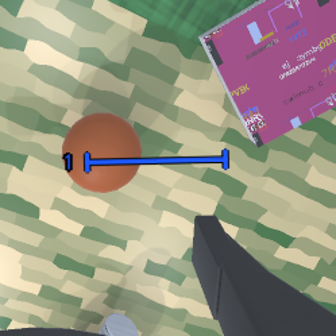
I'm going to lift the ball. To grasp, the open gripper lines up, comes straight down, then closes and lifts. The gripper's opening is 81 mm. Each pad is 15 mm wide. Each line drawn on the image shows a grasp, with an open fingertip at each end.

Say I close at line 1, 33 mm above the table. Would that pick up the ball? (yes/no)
no
